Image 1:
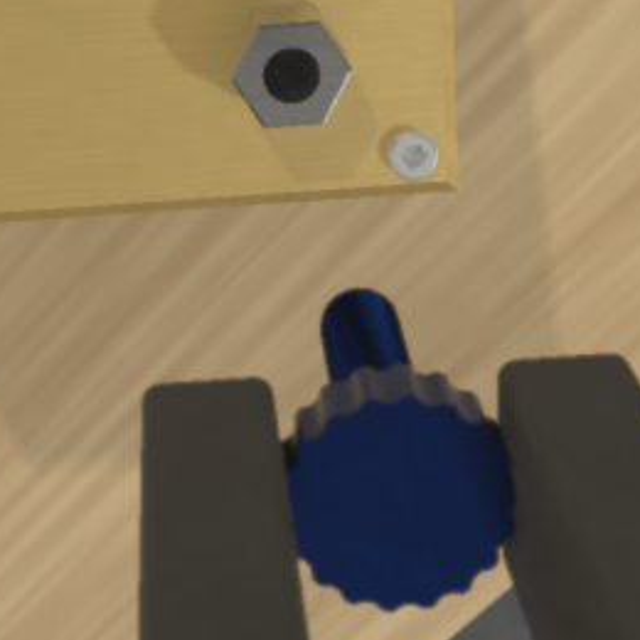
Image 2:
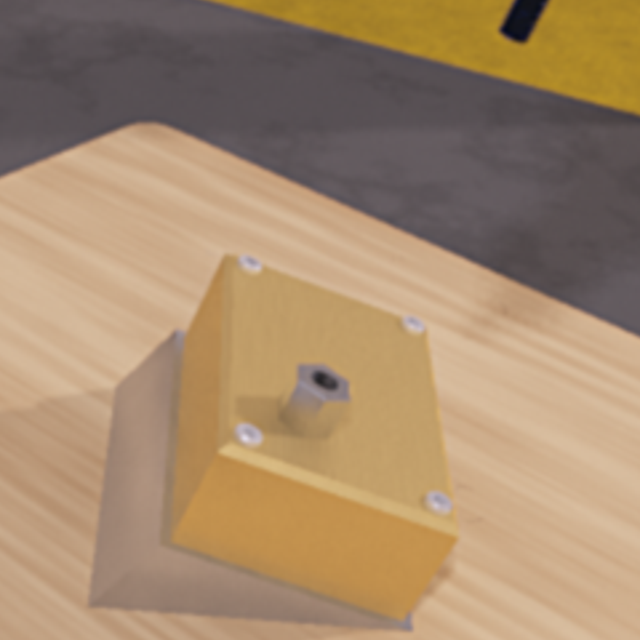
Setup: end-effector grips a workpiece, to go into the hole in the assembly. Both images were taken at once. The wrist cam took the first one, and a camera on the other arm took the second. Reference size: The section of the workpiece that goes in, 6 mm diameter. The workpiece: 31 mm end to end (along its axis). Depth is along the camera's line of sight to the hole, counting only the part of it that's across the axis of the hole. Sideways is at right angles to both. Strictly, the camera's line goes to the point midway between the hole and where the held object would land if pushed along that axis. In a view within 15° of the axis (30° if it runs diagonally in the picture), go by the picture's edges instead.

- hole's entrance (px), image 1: (291, 75)
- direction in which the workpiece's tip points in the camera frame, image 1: [0.03, -0.30, 0.95]
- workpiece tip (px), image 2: (512, 36)
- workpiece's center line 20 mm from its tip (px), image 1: (383, 433)
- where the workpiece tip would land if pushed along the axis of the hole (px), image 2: (320, 379)

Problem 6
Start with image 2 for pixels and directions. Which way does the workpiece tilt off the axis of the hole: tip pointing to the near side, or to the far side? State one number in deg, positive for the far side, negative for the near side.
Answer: -1
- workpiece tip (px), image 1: (359, 323)
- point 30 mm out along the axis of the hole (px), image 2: (391, 261)
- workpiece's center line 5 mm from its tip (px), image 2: (526, 10)

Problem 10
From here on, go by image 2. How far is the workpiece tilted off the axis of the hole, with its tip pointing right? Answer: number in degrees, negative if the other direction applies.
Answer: 1

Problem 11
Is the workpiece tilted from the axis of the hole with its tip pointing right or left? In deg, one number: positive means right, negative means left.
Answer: 1
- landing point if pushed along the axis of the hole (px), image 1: (292, 84)
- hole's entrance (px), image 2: (324, 380)
